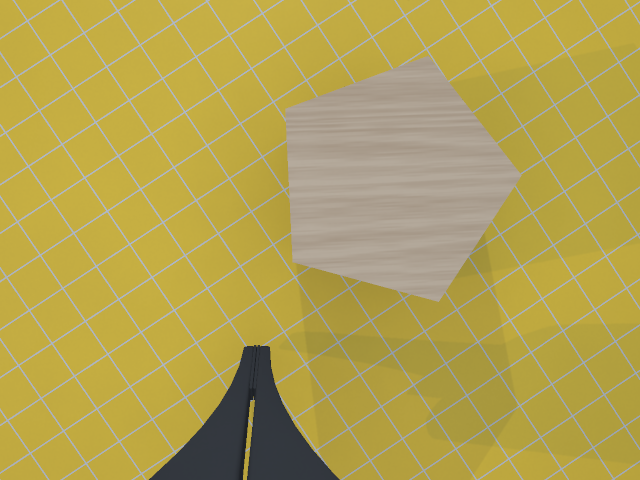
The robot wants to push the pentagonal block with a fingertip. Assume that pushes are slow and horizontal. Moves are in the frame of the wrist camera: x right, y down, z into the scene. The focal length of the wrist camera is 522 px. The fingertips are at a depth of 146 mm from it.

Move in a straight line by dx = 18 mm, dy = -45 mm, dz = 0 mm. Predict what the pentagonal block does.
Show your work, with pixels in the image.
The push goes from [257, 350] to [320, 188].
In the image, it goes mostly up.
The center of mass is at [383, 187]. Projected to the push's height, it's at [377, 190].
The push's line passes left of the center of mass.
Pushing up, left of the center of mass, turns it clockwise.
Answer: It slides, and turns clockwise by about 20° (seen from above).

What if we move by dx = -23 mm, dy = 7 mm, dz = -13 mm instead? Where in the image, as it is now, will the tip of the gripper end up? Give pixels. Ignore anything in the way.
[161, 388]
